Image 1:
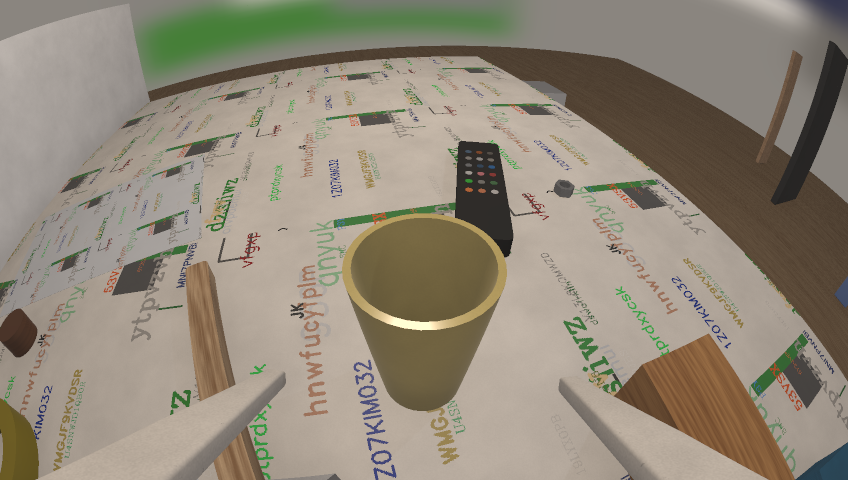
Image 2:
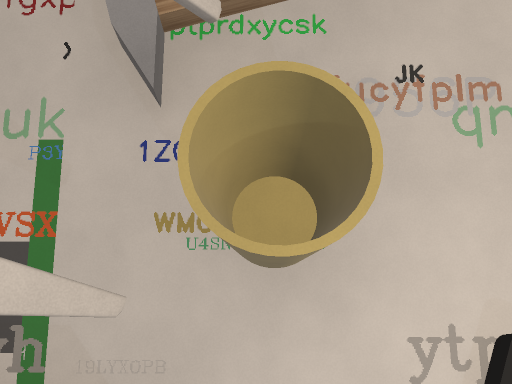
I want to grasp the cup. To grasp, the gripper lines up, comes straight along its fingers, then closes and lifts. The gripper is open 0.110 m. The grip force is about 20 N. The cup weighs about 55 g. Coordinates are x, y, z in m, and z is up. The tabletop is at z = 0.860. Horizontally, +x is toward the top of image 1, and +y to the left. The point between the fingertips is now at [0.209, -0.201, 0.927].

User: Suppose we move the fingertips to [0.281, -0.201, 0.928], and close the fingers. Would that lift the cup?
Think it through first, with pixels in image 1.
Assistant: Open fingertips: [318, 254] and [527, 258]
Their height above the table: 0.068 m
Way in: clear.
The fingers overlap it by 0.046 m from their tips.
Width at the pads: 0.065 m
Once gripped, the pads press on it head-on.
Weight: about 55 g
Center of mass: [423, 333]
The pads can hold that.
Answer: Yes
